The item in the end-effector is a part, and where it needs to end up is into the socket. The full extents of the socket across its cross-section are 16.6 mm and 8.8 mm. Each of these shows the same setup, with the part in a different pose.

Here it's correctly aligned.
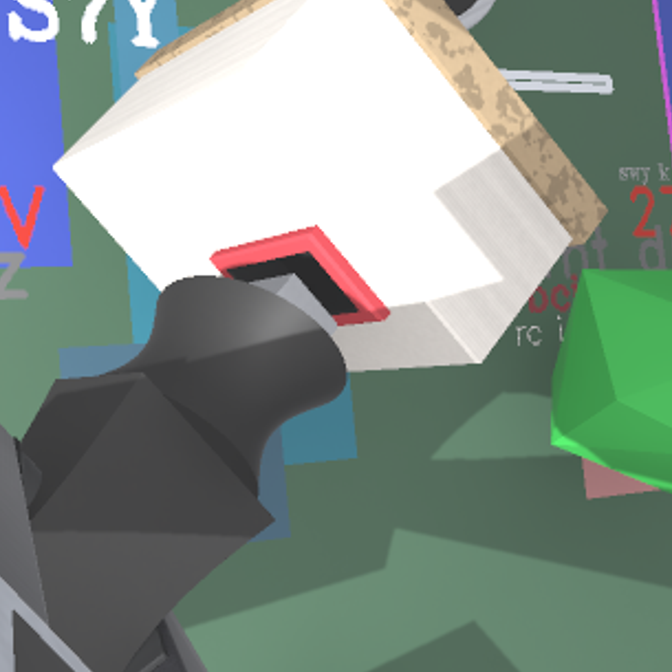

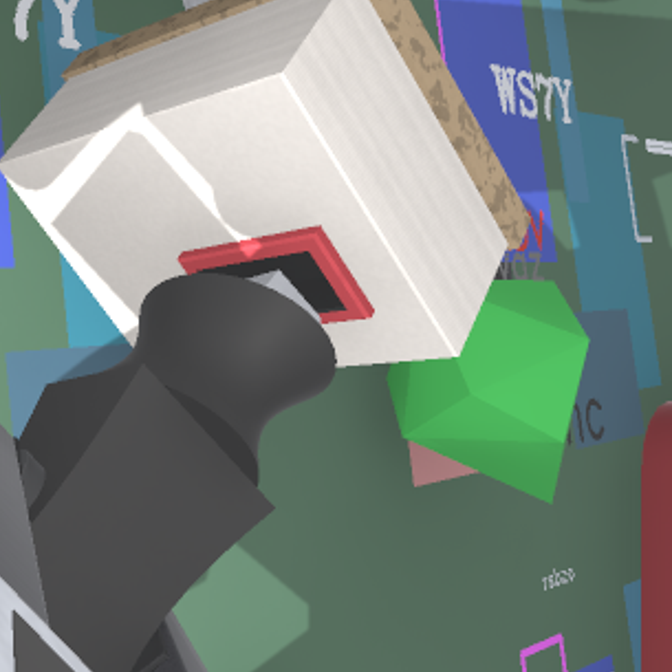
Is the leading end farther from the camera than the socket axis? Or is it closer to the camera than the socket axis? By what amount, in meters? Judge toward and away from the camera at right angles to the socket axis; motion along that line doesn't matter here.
Farther, 0.0001 m
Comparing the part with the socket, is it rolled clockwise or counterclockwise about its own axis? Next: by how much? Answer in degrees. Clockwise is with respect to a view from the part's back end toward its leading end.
Counterclockwise, 12°
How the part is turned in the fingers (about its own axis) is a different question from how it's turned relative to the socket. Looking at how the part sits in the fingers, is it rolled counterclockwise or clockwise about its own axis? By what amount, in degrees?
0°
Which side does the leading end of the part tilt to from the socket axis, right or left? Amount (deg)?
Right, 6°
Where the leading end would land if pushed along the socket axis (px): (267, 290)
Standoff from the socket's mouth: 0.0026 m

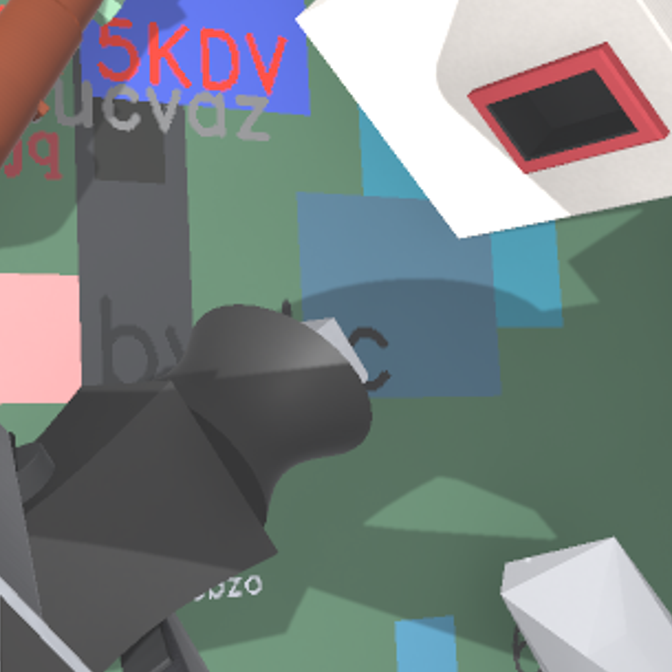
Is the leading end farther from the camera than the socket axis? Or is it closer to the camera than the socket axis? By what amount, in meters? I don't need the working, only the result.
Farther, 0.0090 m
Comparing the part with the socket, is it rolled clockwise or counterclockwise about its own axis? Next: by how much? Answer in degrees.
0°
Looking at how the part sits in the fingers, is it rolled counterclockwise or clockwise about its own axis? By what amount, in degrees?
0°
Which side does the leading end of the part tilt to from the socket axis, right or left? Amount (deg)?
Right, 7°
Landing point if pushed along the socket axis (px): (502, 138)
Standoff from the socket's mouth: 0.0425 m

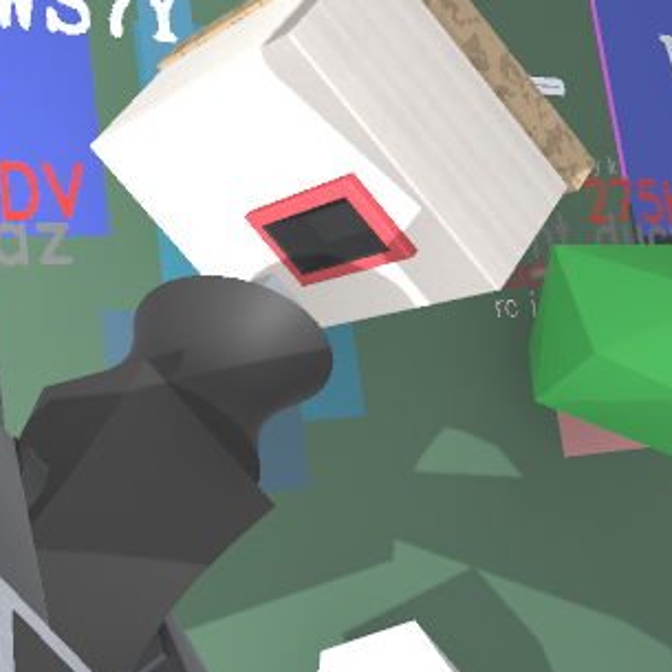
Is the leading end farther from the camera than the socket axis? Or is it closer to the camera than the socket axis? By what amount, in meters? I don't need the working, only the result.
Closer, 0.0052 m
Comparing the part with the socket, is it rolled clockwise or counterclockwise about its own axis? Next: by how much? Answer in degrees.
0°
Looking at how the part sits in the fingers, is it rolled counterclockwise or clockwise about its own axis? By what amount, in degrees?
0°
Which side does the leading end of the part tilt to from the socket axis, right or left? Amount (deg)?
Left, 1°
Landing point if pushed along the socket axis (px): (328, 212)
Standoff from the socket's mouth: 0.0188 m

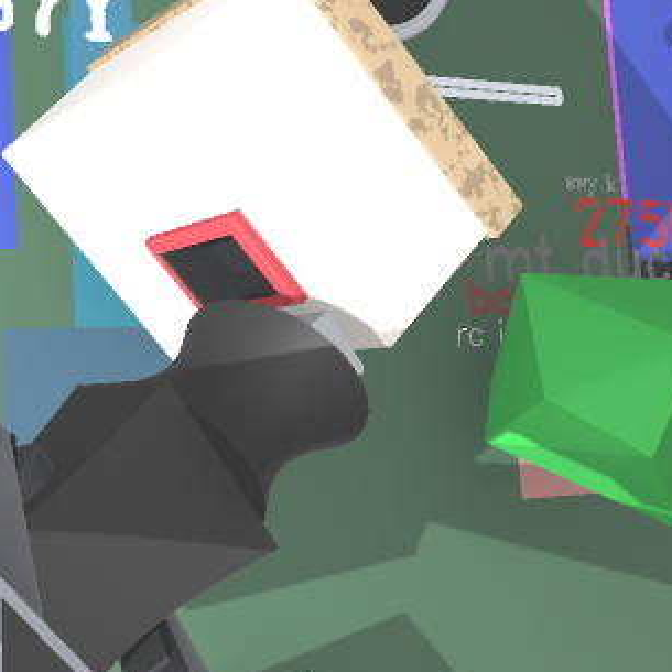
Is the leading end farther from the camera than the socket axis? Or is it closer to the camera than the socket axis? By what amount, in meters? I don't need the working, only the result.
Closer, 0.0028 m
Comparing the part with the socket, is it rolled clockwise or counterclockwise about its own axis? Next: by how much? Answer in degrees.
0°
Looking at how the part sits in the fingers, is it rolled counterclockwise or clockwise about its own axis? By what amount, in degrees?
0°
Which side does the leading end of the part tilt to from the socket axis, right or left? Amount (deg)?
Right, 6°
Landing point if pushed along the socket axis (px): (309, 339)
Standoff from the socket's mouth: 0.0006 m

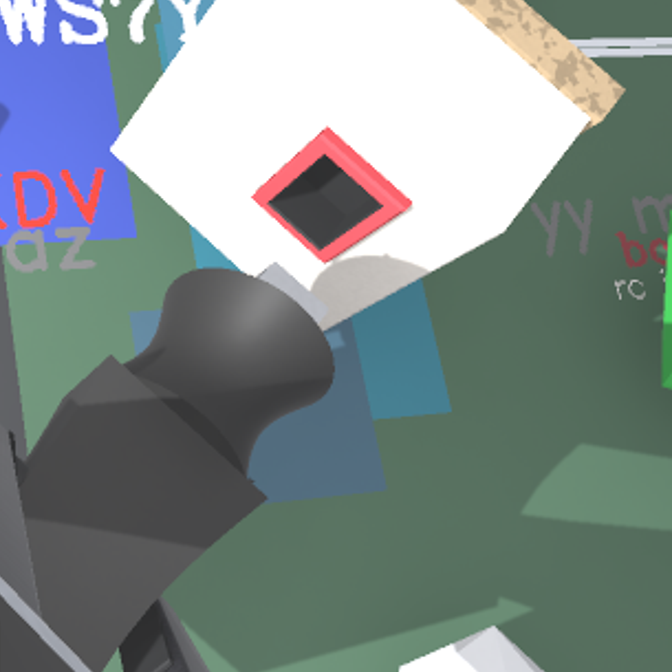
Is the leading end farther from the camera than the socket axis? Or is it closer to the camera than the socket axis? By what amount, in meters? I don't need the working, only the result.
Closer, 0.0027 m
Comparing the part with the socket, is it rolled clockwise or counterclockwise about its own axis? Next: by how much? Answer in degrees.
Counterclockwise, 1°
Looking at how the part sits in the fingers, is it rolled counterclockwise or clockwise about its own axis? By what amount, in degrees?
Counterclockwise, 15°
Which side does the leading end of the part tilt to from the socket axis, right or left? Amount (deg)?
0°
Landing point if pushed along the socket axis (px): (351, 212)
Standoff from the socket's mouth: 0.0164 m

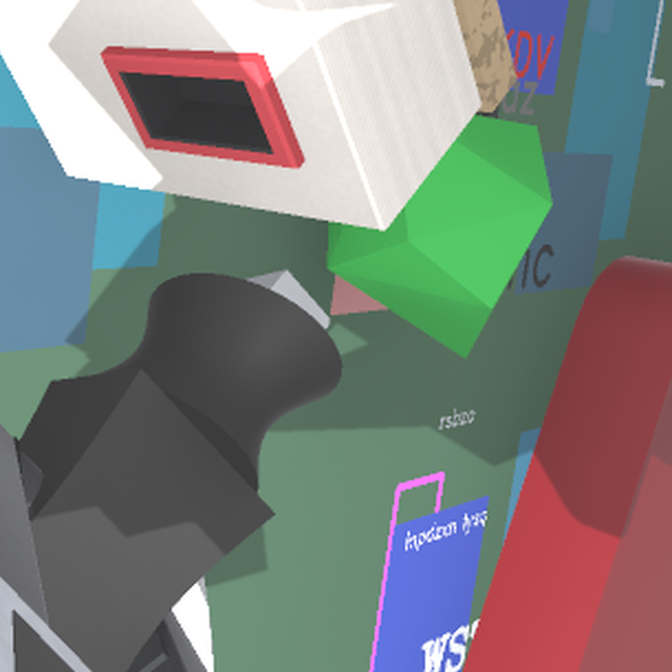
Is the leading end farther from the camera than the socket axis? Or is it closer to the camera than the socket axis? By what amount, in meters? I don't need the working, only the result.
Farther, 0.0211 m
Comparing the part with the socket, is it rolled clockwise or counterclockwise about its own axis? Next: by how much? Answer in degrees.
Counterclockwise, 25°
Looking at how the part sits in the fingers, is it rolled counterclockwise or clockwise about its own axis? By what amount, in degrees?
0°
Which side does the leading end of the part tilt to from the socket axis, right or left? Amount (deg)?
0°
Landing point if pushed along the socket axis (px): (269, 301)
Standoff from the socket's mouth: 0.0002 m

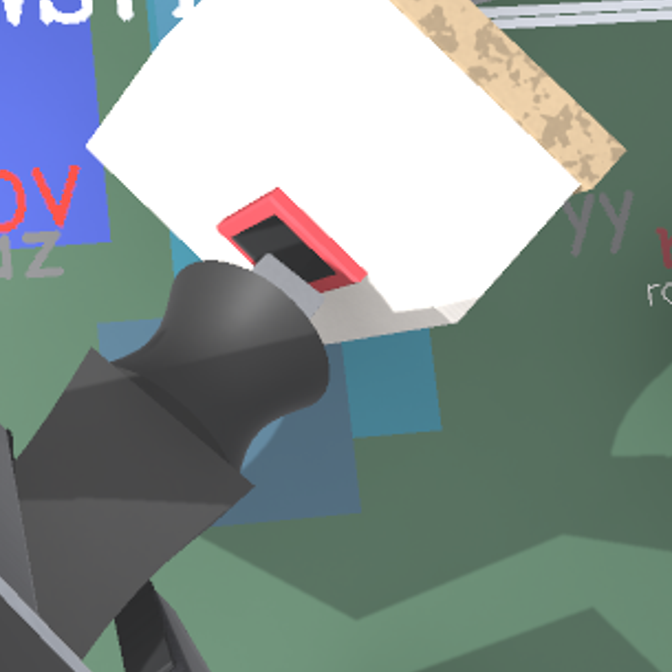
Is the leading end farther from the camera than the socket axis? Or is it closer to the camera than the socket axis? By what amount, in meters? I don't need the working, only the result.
Farther, 0.0020 m
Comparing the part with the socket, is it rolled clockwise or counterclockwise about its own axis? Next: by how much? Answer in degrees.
Counterclockwise, 13°
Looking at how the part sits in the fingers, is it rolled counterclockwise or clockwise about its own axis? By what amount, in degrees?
Counterclockwise, 24°
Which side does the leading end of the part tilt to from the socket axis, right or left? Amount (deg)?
Left, 1°
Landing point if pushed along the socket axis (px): (299, 278)
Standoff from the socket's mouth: 0.0035 m
